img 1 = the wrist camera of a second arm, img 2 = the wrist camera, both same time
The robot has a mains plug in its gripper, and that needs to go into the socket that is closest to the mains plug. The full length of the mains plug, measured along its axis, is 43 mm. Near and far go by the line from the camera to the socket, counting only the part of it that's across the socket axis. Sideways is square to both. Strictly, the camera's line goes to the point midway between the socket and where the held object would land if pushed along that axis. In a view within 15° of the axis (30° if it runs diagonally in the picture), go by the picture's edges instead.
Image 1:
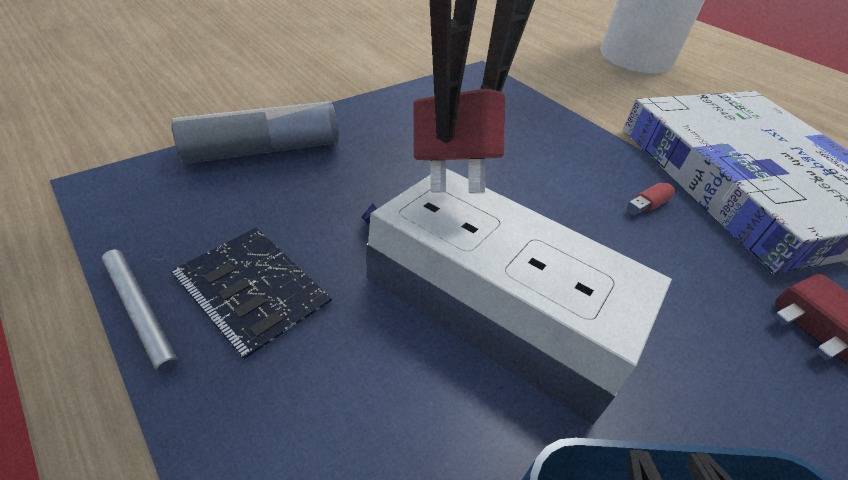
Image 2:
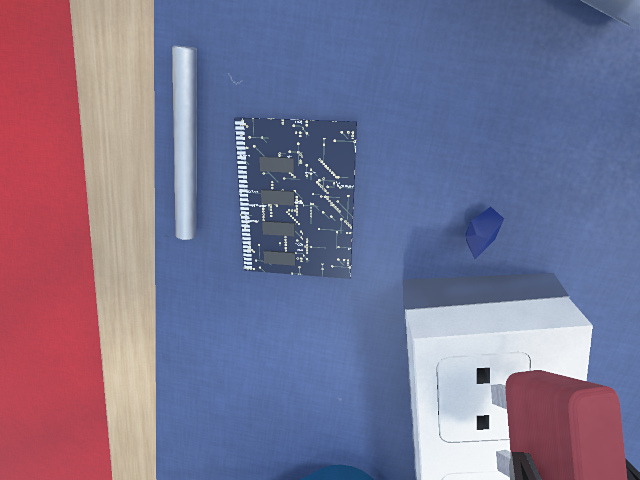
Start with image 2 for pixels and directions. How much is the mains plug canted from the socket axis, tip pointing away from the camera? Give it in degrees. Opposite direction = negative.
19
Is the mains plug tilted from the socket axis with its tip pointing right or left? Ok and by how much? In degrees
left, 28°
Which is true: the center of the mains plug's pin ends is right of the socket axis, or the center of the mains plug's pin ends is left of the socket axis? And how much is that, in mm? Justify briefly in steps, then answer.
Tip at (498, 426), socket at (483, 399)
Gap along the axis ≈ 13.3 mm
Pushed straight in, it lands at (487, 399)
Its miss has a component of 4.3 px right
Scale that way ≈ 2.77 px/mm
Offset = 4.3 / 2.77 = 1.6 mm
=> right, 1.6 mm
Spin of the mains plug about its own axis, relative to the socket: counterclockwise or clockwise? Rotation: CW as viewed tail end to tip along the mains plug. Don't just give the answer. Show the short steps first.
Across its tip, its midline runs from (494, 384) to (501, 468)
Matched to the socket, that would run from (490, 385) to (506, 467)
So it's rolled about 7° clockwise
=> clockwise
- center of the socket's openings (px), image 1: (450, 217)
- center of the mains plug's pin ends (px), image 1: (456, 192)
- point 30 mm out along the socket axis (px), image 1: (462, 162)
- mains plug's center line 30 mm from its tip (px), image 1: (457, 126)
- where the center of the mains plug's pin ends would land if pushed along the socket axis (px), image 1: (451, 215)
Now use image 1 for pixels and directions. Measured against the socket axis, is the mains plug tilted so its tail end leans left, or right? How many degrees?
left, 12°
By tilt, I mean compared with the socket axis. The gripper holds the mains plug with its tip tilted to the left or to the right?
The tip is tilted to the right.
